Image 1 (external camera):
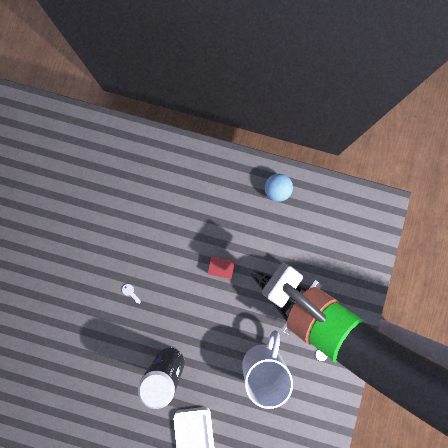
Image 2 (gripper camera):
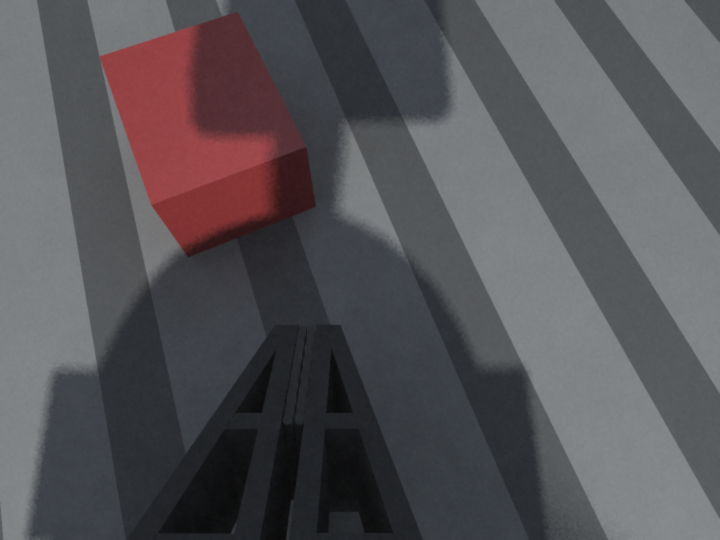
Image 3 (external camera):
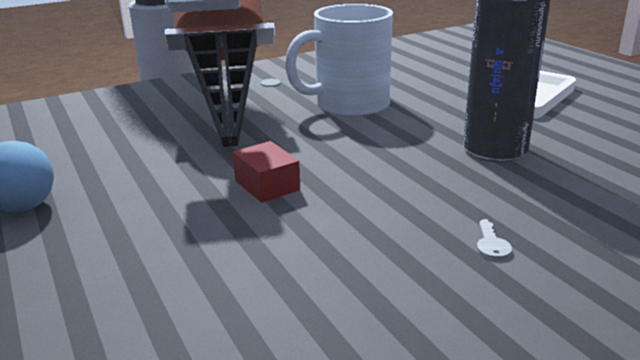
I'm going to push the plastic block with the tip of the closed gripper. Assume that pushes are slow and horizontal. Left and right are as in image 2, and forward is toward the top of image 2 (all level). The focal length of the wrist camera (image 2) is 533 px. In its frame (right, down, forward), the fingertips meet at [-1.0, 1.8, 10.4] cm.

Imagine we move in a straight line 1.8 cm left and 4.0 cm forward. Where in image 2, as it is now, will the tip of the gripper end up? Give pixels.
[234, 185]

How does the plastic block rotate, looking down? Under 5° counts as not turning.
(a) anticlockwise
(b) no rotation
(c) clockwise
b

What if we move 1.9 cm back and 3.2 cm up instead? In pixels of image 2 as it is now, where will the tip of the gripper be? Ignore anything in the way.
[282, 448]

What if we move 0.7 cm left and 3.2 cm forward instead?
[284, 216]
